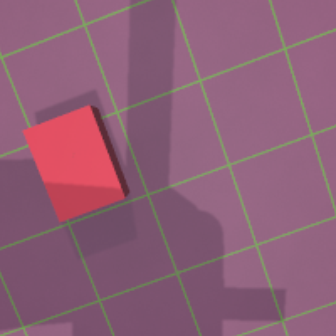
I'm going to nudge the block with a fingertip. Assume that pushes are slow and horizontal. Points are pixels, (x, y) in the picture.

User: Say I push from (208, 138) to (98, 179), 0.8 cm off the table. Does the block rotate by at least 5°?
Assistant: Yes.
